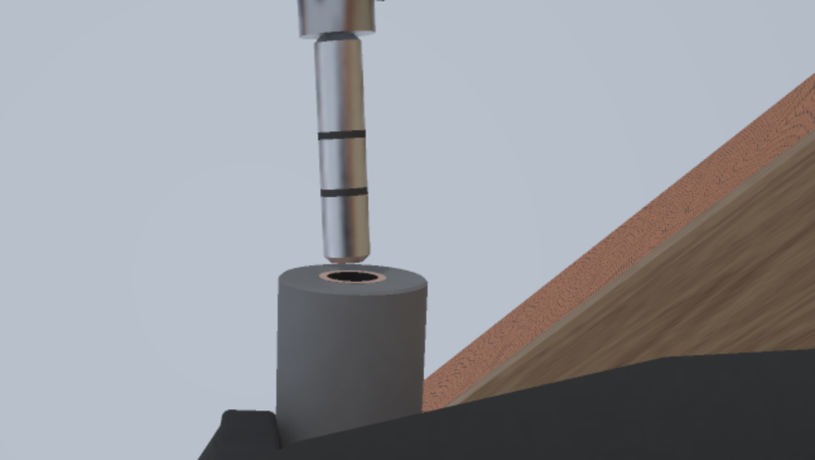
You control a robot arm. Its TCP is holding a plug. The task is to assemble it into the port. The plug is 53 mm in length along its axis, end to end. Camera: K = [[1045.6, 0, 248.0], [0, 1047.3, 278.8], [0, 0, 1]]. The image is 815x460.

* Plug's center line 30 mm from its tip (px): [337, 35]
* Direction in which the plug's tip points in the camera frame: [0.06, 0.99, 0.13]
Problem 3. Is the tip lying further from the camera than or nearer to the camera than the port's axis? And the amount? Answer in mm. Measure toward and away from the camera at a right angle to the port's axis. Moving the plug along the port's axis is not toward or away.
Nearer, 1.2 mm
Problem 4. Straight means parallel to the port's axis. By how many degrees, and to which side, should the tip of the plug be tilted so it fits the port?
4° to the left
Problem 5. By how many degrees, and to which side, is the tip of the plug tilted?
4° to the right
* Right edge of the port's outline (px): [378, 277]
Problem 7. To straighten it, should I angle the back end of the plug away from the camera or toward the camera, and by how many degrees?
Toward the camera, 3 degrees
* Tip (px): [347, 261]
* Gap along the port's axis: 2.3 mm
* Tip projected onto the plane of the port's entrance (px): [346, 278]
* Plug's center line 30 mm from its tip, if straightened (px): [353, 33]
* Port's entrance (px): [352, 276]
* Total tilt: 5°
